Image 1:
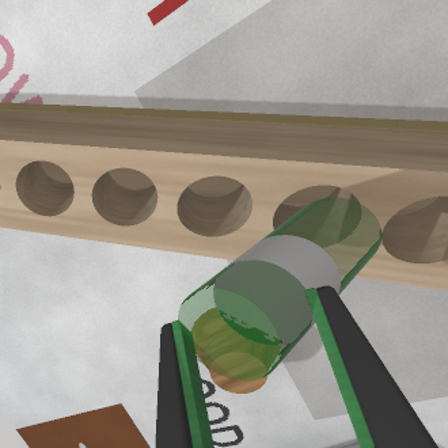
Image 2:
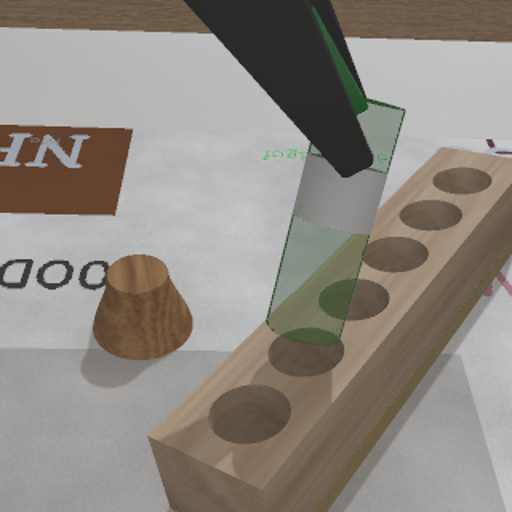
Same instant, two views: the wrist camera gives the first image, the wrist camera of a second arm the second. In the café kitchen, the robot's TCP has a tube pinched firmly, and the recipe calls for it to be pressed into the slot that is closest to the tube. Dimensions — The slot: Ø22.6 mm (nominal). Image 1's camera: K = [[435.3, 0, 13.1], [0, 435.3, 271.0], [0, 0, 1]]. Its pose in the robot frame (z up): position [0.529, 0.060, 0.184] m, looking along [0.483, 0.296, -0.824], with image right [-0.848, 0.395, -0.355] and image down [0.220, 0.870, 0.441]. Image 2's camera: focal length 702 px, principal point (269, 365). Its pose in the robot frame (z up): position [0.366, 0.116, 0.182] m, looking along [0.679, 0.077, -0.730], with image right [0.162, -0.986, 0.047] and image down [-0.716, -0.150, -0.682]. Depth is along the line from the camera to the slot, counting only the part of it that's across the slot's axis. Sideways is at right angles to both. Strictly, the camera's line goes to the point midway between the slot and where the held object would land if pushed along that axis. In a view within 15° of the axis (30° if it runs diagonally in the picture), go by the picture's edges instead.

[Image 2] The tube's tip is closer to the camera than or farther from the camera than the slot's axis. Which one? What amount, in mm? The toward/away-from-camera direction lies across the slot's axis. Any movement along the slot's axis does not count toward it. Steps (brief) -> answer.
Image 2: tip at (302, 333), slot at (305, 351)
Image 1: tip at (335, 232), slot at (315, 218)
Let g be the gap along the axis, d the offset away from image 2's camera, and s the offset to the right in image 2
s ≈ -0.6 mm
In image 2 it looks 5.2 mm out along the axis: 0.77 g + 0.64 d = 5.2
In image 1 it looks 3.5 mm across the axis (right is positive): -0.99 d - 0.11 s = 3.5
Solving: g = 9.6 mm, d = -3.5 mm
Final answer: 3.5 mm closer
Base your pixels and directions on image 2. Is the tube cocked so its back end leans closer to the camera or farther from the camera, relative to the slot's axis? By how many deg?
22° farther
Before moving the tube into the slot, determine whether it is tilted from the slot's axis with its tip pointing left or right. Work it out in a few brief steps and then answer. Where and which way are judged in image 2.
Tip at (302, 333)
50 mm back along its center line: (350, 153)
If it were straight, that would be at (286, 167)
The difference has a component of 68.3 px right
At about 4.06 px/mm, that's 68.3 / 4.06 = 16.8 mm
Its back end leans asin(16.8 / 50) = 20° that way, so its tip points left
Final answer: left
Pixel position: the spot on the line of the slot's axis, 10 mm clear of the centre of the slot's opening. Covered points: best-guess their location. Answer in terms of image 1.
(320, 236)
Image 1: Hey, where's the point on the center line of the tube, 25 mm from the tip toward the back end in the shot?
(299, 265)
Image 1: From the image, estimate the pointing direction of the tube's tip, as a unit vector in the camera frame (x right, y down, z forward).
[0.76, -0.39, 0.53]
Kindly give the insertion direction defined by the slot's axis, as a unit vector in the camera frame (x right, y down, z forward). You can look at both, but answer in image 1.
[0.35, -0.60, 0.72]
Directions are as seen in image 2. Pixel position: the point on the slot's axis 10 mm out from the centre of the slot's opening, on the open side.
(303, 324)
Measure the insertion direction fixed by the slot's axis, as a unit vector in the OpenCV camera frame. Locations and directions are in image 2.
[0.11, 0.75, 0.65]
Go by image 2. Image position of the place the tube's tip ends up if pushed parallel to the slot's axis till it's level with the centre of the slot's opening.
(304, 359)
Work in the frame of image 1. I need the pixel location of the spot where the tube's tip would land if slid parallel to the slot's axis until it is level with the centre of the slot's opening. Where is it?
(329, 215)
